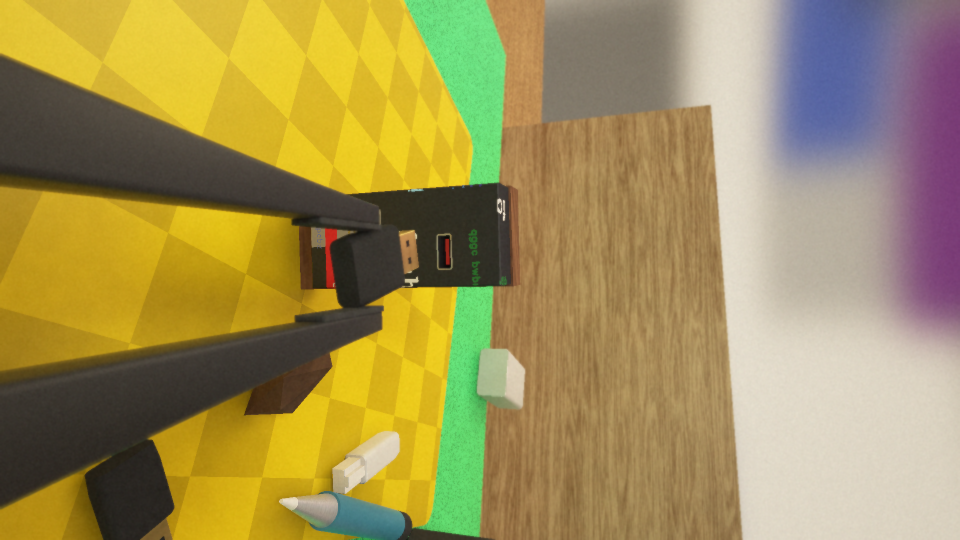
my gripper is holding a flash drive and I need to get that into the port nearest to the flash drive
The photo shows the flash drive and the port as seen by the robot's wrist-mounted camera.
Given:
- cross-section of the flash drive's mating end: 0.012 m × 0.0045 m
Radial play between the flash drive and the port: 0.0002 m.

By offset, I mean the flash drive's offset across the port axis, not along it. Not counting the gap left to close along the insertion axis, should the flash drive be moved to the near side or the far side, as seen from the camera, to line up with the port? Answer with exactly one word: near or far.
far
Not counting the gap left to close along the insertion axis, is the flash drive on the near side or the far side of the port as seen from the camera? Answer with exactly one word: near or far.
near
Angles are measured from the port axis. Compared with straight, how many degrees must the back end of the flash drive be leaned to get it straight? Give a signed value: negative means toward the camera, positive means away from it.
-2°
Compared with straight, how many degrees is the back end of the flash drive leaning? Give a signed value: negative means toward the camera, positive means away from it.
+2°
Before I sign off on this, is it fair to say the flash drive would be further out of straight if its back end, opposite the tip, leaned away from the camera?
Yes
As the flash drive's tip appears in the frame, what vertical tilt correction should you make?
Tip tilted down
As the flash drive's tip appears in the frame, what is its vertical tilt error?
Tip tilted up
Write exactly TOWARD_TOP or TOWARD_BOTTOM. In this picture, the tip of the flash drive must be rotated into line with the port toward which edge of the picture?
TOWARD_BOTTOM
